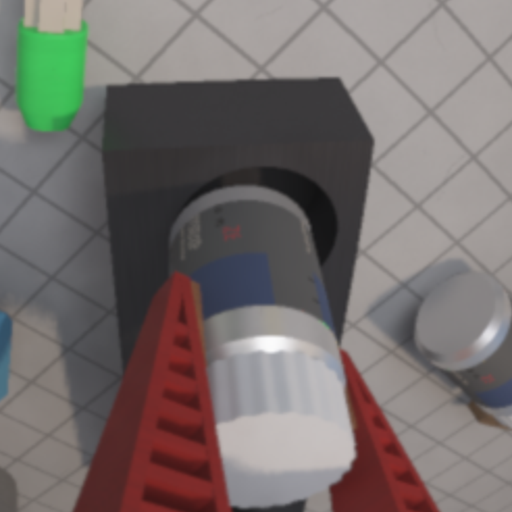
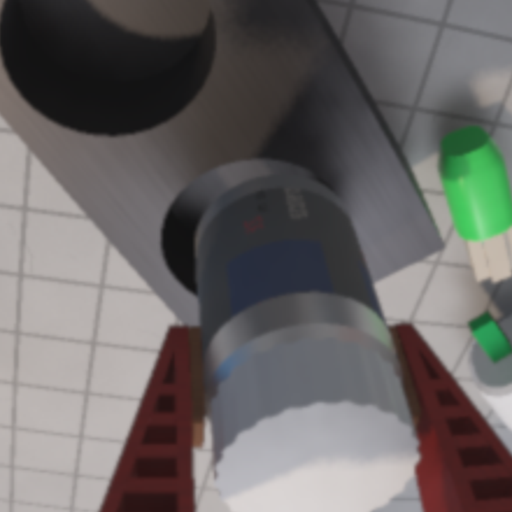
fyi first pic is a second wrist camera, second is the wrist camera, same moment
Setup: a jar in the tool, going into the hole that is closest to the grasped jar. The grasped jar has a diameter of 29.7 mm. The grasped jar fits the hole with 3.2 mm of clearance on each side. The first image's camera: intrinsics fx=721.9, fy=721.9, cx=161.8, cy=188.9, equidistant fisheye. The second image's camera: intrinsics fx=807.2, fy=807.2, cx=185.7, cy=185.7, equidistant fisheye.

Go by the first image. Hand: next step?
Swing the jar's back end 2 deg right, pivoting on its leading end. Shift the jar 3.4 mm right. Then slide it straight in.
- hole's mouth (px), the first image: [255, 237]
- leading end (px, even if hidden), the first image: [239, 237]
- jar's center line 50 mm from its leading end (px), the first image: [262, 434]
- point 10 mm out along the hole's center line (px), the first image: [262, 268]
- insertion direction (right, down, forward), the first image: [-0.03, -0.56, 0.83]
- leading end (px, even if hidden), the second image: [273, 236]
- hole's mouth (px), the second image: [254, 240]
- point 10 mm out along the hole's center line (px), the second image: [259, 274]
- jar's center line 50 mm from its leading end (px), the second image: [312, 439]
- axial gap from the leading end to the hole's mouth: 0.7 mm
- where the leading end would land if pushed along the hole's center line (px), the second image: [273, 234]
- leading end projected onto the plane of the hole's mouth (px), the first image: [239, 235]
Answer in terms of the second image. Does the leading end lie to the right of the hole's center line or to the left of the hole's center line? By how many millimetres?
right, 3.6 mm
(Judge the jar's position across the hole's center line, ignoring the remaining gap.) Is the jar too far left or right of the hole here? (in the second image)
right
